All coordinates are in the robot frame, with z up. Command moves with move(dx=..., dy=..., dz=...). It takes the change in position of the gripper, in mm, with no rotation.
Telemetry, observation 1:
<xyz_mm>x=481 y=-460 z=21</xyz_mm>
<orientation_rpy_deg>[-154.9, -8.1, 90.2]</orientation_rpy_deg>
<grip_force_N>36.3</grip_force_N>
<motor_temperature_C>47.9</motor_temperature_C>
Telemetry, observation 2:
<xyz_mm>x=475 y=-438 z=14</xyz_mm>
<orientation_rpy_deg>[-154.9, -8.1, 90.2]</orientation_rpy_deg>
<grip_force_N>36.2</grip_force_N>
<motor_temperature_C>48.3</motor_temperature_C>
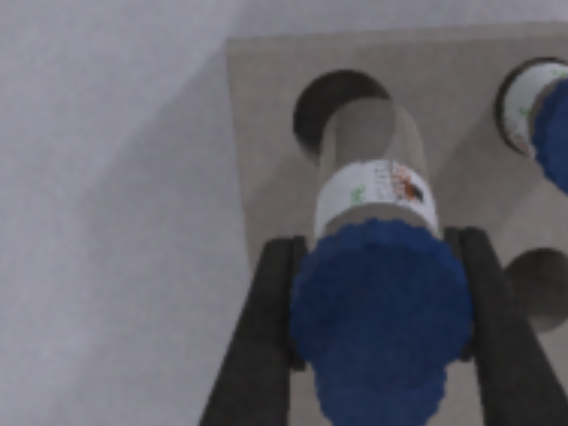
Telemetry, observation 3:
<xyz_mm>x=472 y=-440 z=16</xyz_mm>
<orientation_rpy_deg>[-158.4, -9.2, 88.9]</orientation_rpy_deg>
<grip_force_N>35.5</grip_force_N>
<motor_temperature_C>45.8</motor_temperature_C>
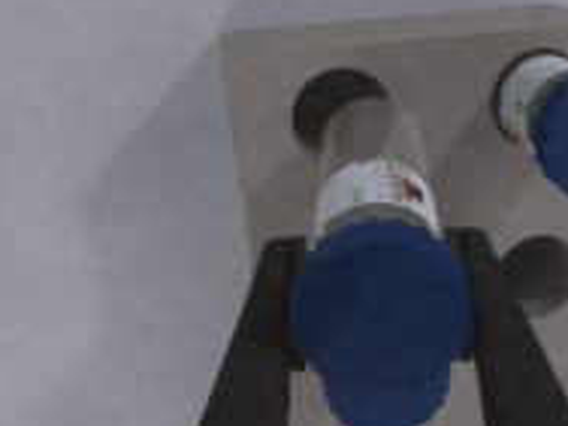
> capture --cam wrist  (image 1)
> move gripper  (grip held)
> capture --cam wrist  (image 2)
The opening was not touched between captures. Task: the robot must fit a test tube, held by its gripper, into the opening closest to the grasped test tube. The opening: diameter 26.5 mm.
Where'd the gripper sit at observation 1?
x=481 y=-460 z=21

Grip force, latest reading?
35.5 N

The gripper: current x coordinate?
472 mm
